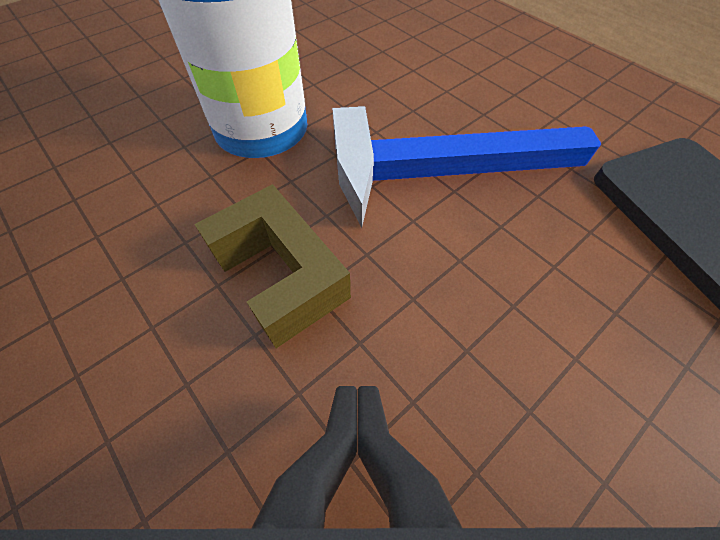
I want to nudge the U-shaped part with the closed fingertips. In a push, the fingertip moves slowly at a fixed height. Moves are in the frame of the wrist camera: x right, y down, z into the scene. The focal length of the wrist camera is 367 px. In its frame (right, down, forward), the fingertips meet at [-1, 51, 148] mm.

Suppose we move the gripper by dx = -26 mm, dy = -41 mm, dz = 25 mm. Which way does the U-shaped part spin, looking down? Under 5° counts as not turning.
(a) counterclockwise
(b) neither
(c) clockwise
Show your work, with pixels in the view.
The push goes from [357, 397] to [301, 291].
In the view, it goes mostly up.
The center of mass is at [281, 257]. Projected to the push's height, it's at [278, 247].
The push's line passes through the center of mass.
Pushing up, through the center of mass, slides it with almost no turn.
Answer: b
